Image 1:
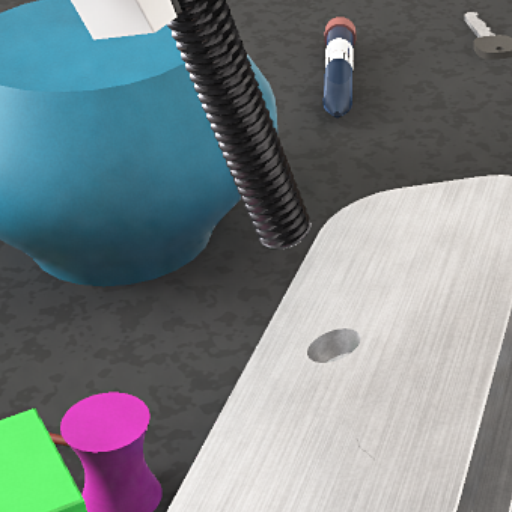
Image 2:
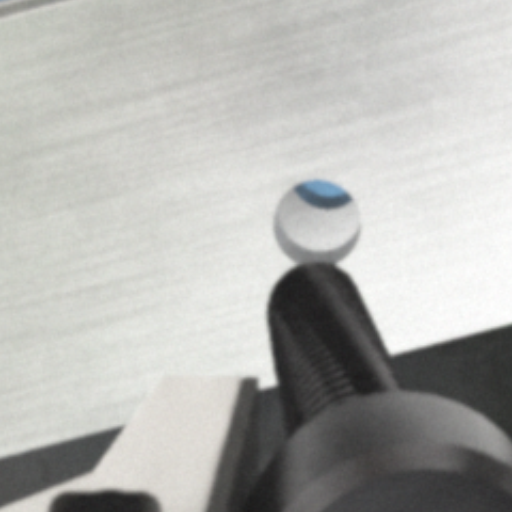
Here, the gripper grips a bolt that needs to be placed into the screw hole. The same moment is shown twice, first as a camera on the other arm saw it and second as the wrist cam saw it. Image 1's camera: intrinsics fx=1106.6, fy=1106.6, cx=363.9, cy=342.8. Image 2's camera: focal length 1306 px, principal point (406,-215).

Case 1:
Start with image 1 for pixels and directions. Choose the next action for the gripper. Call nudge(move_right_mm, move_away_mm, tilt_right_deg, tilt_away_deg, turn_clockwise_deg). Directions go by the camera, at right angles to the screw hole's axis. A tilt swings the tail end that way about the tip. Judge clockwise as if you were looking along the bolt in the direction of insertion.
nudge(0.9, 1.6, 0, 12, 0)
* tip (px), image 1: (285,232)
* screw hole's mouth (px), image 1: (333,345)
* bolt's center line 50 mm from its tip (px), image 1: (203,29)
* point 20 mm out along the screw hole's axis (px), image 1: (306,273)
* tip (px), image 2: (313,308)
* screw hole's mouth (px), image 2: (317,224)
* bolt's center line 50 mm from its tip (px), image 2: (362,463)
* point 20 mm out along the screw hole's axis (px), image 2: (306,275)
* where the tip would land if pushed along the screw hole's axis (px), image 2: (329,220)
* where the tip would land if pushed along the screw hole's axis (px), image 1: (331,350)
